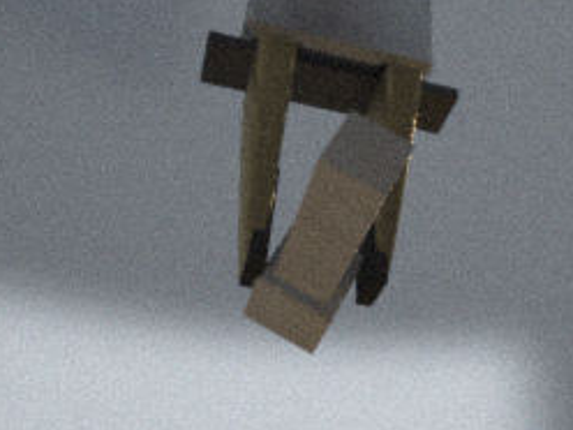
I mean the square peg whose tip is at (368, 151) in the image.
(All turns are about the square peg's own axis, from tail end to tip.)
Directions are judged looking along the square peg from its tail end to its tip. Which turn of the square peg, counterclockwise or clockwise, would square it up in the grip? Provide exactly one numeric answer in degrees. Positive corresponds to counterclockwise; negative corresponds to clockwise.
-23
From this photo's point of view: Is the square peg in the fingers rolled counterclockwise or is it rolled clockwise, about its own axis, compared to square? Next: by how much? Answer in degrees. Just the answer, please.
clockwise, 23°
